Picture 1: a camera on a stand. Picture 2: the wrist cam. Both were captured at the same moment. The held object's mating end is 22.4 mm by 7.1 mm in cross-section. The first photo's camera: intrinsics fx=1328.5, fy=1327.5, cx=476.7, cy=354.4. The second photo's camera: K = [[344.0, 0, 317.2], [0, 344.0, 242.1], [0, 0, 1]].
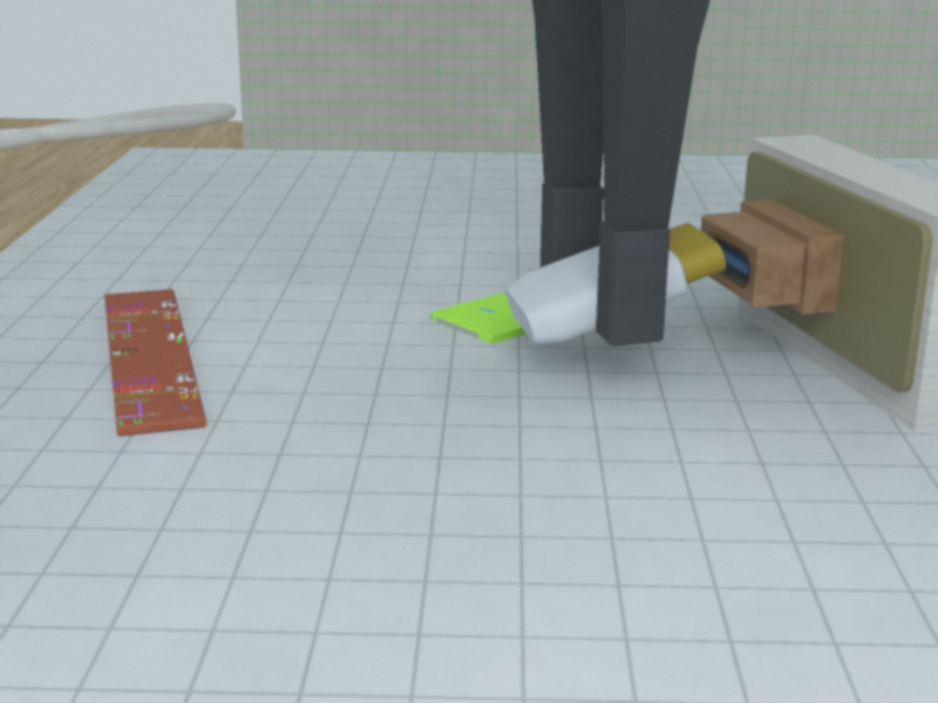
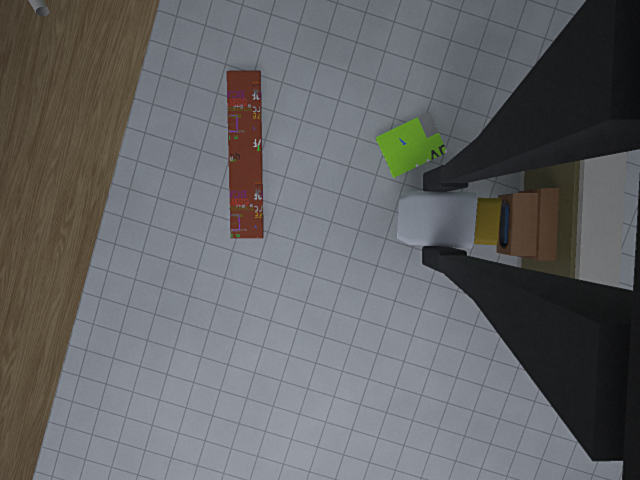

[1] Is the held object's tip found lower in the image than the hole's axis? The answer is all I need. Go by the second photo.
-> no
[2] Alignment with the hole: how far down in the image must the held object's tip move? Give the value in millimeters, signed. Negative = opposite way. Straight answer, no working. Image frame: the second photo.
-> +1.3
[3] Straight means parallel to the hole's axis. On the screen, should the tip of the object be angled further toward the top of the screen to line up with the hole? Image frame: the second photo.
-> Yes
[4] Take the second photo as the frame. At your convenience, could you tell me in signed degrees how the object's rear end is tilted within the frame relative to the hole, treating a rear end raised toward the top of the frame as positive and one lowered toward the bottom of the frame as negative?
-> +3.6°
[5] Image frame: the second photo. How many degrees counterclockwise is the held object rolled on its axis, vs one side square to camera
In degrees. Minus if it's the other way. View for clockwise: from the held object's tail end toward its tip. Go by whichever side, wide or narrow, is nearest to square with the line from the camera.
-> +0.1
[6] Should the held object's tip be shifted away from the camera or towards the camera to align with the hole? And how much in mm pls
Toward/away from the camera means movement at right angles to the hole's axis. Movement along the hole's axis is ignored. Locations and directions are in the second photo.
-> away, 3.4 mm
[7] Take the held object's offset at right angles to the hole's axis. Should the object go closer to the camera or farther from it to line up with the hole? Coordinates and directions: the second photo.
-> Farther
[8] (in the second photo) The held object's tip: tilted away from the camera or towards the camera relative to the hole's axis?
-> towards
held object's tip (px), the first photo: (706, 245)
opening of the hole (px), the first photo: (726, 259)
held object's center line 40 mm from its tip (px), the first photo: (545, 306)
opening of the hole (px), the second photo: (504, 224)
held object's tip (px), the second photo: (498, 221)
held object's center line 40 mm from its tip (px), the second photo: (411, 217)
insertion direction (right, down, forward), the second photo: [1.00, -0.01, 0.00]
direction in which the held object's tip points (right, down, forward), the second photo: [0.95, 0.07, -0.30]
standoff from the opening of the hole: 4.7 mm
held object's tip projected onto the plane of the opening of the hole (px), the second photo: (508, 221)
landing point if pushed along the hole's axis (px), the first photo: (724, 243)
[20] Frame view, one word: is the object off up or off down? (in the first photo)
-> up
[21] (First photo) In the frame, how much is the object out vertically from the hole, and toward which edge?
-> 3.6 mm, toward the top edge
